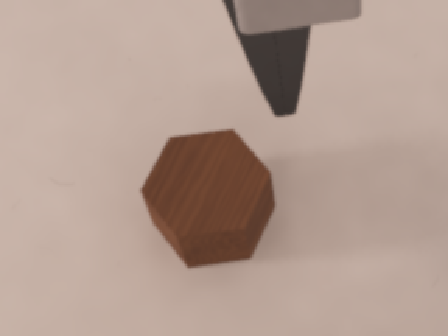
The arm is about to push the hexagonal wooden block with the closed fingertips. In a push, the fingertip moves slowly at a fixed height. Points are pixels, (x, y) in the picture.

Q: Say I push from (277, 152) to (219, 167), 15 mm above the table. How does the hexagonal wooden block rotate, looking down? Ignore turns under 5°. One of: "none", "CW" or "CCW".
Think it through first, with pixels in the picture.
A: In the picture, it goes mostly left.
The center of mass is at (210, 198). Projected to the push's height, it's at (211, 203).
The push's line passes above the center of mass.
Pushing left, above the center of mass, turns it counterclockwise.
Answer: CCW
